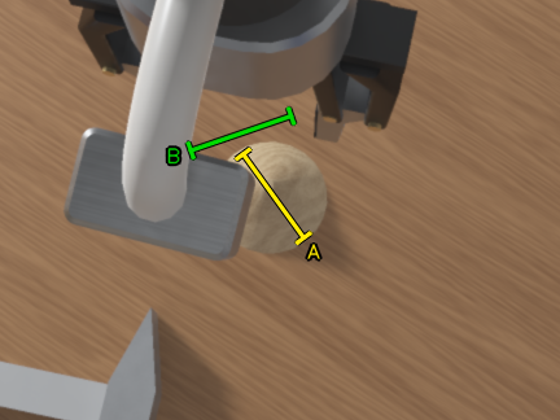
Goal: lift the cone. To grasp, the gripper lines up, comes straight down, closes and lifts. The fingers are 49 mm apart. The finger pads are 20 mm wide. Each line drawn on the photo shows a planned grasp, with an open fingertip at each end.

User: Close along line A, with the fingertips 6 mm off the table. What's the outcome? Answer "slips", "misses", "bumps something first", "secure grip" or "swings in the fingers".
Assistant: slips
